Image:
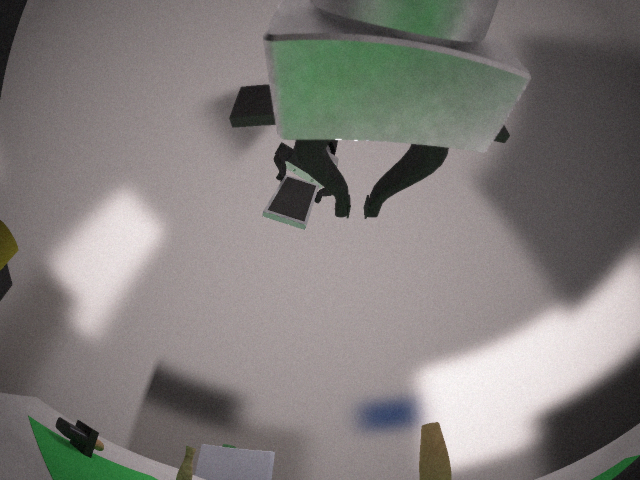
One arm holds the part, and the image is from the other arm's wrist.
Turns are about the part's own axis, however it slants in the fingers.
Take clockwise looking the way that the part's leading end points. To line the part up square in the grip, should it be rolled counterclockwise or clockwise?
counterclockwise
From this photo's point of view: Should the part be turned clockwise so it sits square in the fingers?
yes
